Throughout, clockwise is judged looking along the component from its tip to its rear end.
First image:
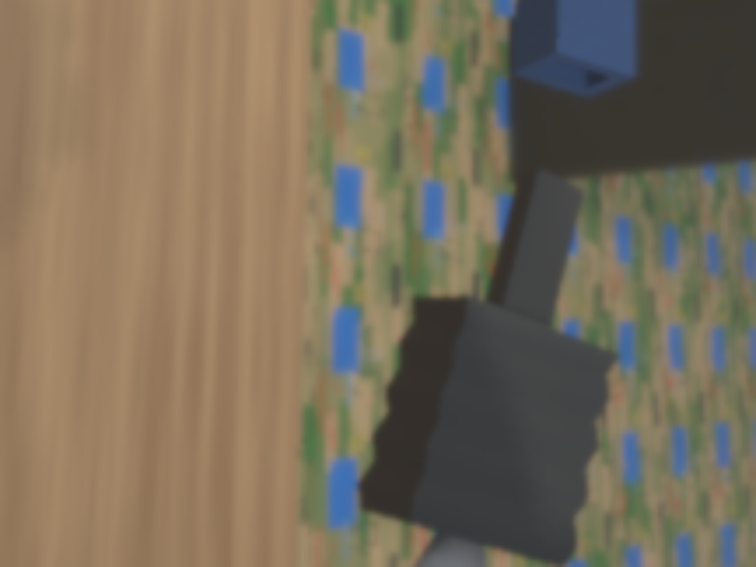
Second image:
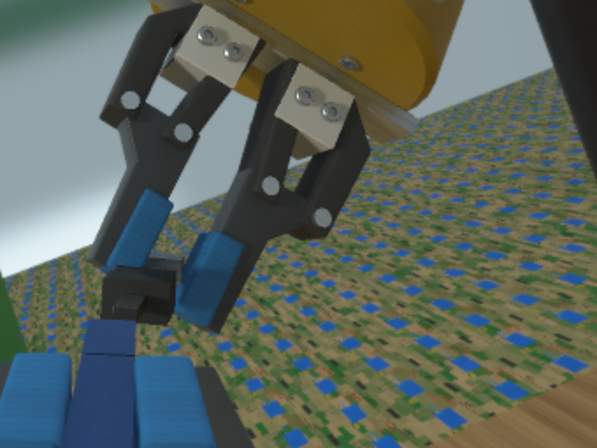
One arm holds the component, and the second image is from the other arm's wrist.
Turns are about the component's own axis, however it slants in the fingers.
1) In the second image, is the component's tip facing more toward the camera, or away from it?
toward
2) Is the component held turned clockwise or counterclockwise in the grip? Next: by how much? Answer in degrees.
counterclockwise, 29 degrees
